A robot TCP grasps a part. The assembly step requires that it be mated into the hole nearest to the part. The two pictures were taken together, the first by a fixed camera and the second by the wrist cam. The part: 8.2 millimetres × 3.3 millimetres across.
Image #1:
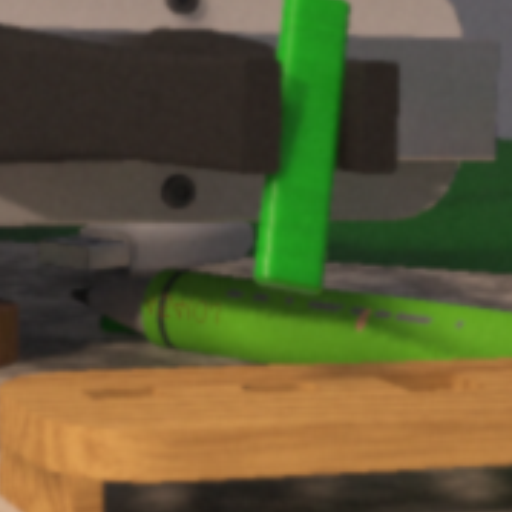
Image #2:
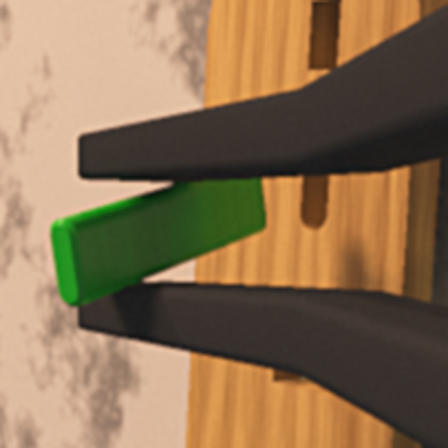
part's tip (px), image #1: [288, 288]
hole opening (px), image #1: [281, 387]
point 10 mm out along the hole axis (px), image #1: [285, 298]
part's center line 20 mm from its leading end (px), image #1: [305, 114]
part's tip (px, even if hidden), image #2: [254, 196]
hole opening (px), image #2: [314, 191]
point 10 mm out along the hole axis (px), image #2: [253, 189]
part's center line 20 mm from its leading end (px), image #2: [153, 232]
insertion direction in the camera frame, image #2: [0.78, 0.00, 0.63]
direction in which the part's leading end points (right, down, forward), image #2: [0.57, -0.20, 0.80]
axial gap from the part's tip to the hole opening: 11 mm
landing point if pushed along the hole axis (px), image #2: [322, 198]
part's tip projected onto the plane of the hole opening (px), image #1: [284, 385]
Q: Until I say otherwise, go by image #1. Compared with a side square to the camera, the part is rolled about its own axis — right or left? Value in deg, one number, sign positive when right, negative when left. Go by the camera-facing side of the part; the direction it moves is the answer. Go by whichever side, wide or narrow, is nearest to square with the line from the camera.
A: +27
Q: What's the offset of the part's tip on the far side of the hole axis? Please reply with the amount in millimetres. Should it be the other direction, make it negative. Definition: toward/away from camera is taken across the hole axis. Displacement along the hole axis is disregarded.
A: +1
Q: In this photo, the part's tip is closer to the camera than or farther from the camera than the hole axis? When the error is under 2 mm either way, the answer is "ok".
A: ok
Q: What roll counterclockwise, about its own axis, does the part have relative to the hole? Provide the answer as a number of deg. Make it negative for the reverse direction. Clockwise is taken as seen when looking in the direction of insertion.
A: +4
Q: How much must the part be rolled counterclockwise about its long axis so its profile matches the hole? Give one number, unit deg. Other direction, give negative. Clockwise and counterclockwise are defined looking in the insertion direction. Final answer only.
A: -4
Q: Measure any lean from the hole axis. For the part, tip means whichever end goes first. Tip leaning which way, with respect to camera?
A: Toward the camera.
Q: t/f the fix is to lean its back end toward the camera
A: true
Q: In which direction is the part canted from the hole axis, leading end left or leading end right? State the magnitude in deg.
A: 3 deg left
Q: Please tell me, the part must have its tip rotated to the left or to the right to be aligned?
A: To the right.
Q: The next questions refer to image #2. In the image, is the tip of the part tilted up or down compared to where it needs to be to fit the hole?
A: up
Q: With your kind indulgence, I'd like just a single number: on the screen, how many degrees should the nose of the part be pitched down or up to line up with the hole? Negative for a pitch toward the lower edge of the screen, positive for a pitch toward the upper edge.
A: -11°
